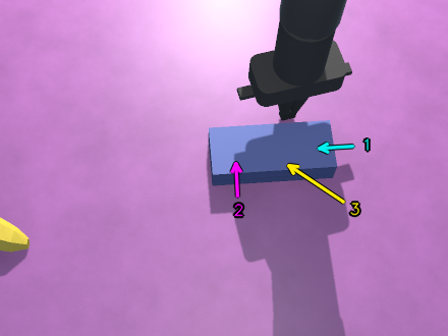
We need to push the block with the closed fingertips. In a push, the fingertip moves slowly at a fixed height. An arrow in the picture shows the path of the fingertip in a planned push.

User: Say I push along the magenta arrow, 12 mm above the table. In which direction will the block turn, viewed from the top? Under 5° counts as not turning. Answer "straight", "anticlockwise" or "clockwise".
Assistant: clockwise
